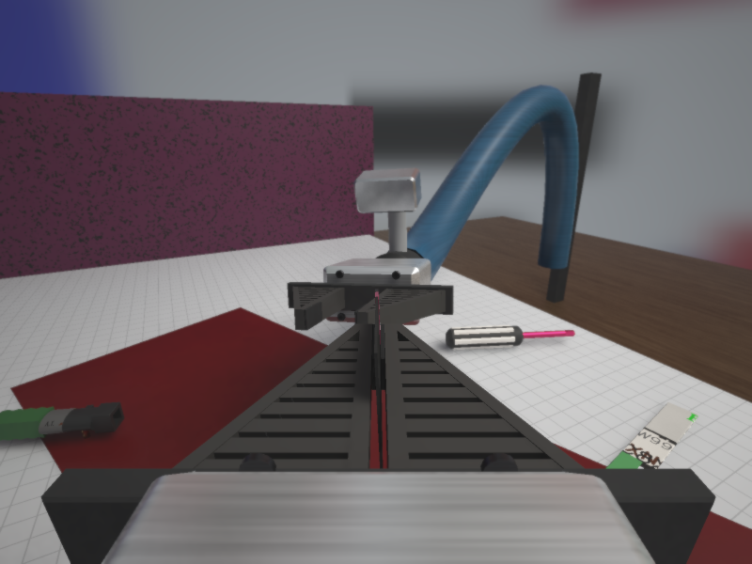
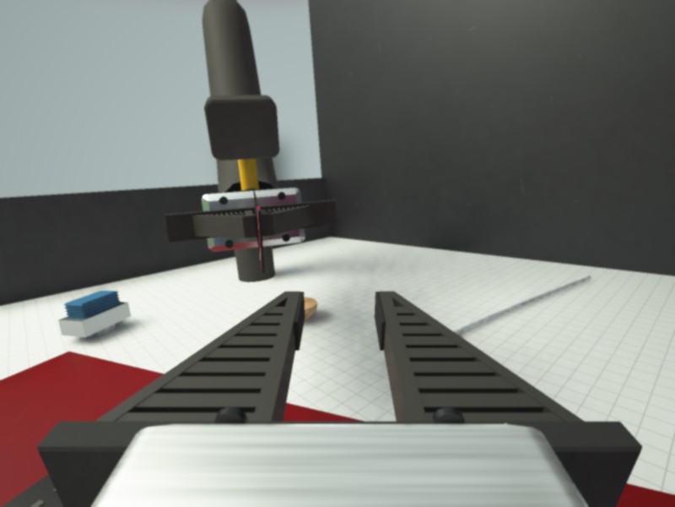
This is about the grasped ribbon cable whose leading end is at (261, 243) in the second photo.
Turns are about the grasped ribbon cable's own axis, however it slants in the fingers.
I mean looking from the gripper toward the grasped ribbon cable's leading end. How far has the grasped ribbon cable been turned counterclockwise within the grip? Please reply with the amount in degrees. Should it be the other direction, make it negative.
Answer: 3

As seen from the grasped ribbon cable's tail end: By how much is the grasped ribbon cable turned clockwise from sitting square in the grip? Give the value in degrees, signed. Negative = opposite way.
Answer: -3
